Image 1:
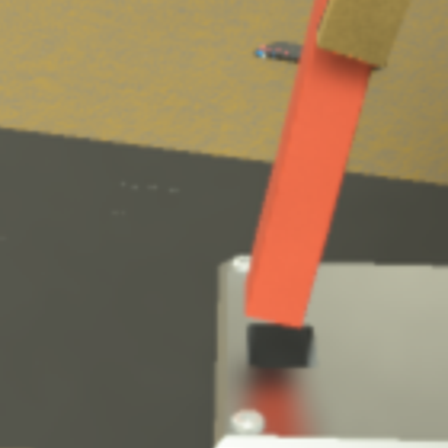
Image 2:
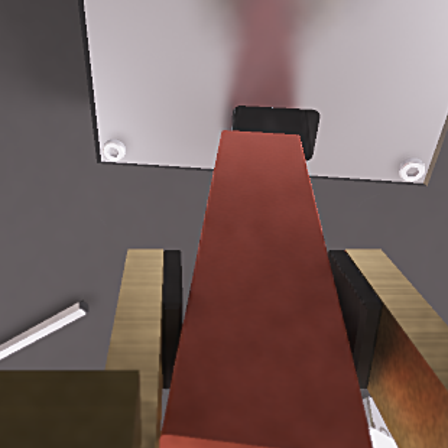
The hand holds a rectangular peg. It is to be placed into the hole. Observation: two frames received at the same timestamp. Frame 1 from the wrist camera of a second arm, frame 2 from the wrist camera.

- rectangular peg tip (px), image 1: (272, 303)
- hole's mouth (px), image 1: (281, 345)
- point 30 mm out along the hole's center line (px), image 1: (289, 191)
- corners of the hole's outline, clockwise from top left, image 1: (246, 322), (313, 324), (318, 368), (247, 366)
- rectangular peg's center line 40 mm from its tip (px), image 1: (326, 94)
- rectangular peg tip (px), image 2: (258, 156)
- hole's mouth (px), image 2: (273, 134)
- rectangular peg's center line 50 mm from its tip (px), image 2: (258, 277)
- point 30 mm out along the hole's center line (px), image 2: (273, 212)
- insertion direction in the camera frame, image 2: [0.14, -0.64, 0.76]
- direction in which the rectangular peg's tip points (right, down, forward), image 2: [0.14, -0.48, 0.87]
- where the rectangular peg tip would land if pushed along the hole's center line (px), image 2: (258, 140)
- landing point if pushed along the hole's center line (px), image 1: (271, 337)
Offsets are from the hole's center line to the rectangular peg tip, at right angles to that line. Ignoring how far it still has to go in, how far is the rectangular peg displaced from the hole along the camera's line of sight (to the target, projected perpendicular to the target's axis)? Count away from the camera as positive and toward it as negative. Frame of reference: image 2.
+1.5 mm
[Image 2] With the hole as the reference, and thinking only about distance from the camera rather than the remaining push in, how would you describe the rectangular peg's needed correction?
Closer to the camera
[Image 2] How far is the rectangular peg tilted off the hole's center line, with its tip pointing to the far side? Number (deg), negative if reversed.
11
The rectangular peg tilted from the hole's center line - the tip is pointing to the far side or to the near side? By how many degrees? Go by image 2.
far side, 11°
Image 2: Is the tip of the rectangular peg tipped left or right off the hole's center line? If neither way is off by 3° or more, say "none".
none
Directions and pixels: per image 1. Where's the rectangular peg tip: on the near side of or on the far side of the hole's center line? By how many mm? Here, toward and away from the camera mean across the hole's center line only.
far side, 3.1 mm
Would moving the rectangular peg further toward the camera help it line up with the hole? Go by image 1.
Yes
